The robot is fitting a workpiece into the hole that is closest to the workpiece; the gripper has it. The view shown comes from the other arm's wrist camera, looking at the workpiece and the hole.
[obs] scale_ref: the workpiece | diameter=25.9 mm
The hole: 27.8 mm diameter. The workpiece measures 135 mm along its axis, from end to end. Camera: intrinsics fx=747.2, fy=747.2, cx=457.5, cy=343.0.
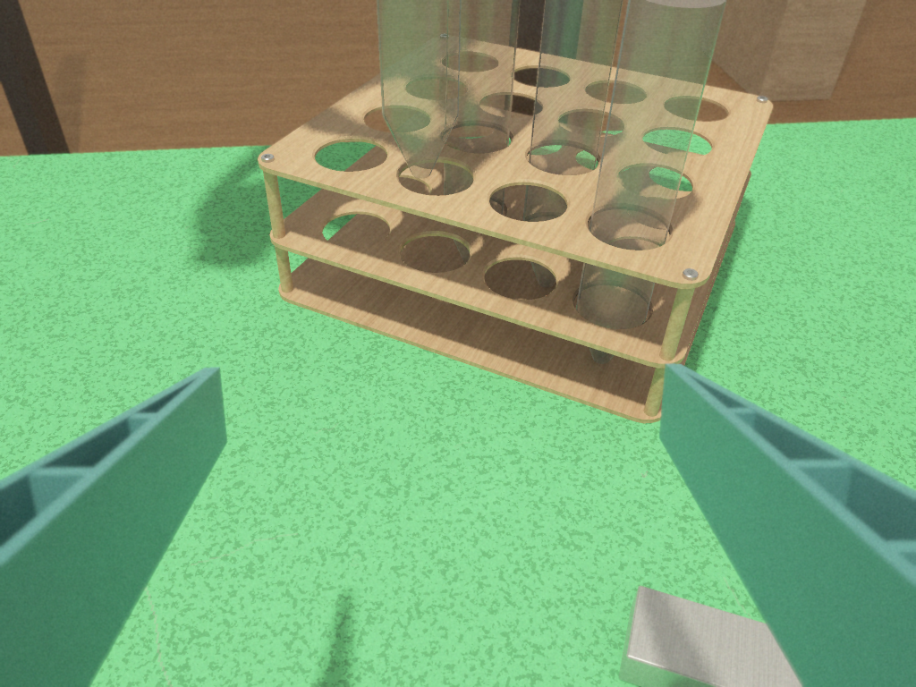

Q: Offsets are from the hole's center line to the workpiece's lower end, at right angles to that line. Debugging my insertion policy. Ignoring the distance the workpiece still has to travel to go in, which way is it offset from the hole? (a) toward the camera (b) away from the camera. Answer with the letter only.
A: a
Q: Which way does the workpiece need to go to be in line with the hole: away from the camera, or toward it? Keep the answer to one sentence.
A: It needs to go away from the camera.
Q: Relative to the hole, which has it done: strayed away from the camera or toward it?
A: toward
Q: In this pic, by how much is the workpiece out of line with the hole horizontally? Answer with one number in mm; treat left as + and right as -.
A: +5 mm
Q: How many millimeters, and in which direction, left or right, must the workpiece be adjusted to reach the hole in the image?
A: 5 mm, right
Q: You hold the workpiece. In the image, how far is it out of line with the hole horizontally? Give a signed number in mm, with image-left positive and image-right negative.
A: +5 mm
